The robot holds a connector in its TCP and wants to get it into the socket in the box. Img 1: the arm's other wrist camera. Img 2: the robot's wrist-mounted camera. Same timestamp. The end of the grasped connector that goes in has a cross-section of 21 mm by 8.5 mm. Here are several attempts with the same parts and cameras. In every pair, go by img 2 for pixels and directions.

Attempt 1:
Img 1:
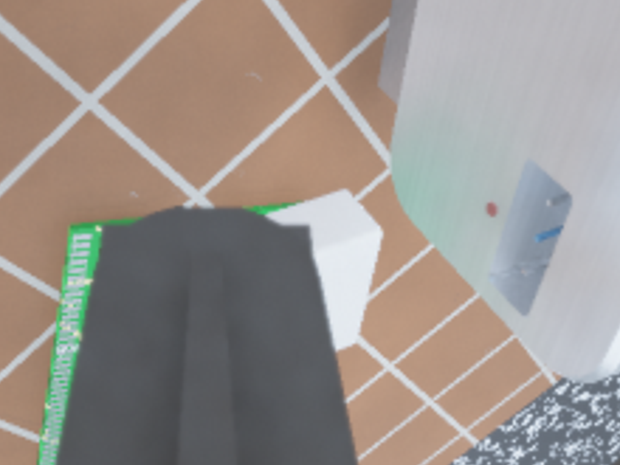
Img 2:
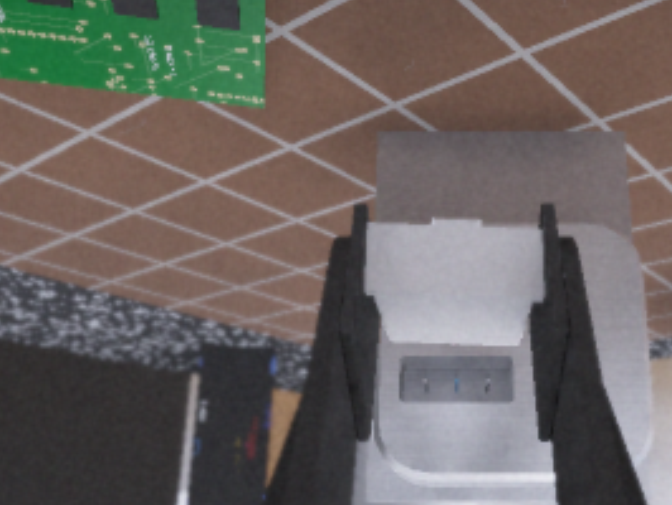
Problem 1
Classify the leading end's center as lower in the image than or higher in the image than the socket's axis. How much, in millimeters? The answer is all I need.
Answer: higher, 5.2 mm

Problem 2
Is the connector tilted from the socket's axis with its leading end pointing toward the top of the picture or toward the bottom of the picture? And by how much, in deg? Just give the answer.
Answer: up, 1°

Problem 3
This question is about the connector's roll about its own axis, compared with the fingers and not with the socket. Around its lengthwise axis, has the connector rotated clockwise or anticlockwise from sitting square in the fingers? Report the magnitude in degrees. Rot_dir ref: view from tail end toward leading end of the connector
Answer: clockwise, 2°

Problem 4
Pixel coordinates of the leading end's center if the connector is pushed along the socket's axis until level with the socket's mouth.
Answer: (454, 351)

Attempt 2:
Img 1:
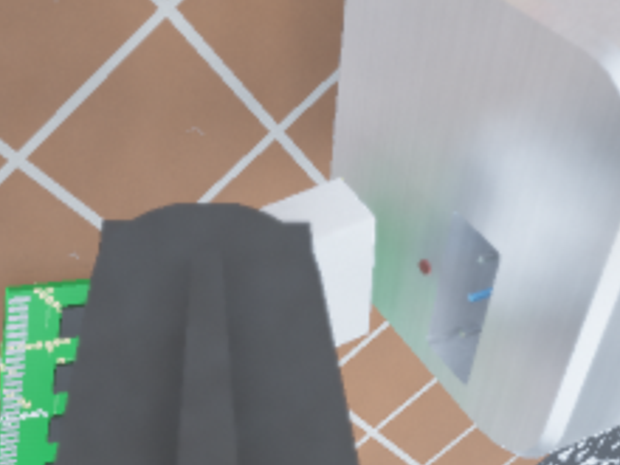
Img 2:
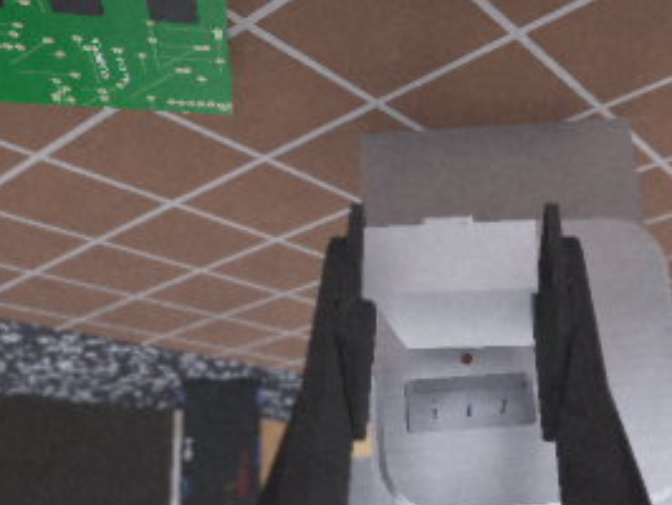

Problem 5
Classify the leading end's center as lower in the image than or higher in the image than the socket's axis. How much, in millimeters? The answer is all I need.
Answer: higher, 11.6 mm

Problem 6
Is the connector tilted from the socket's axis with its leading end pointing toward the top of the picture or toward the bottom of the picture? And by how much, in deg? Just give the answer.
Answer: up, 1°

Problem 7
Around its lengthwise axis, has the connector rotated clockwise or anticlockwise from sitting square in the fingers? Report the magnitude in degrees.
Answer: 0°

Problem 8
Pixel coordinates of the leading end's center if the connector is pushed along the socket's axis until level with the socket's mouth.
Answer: (468, 334)
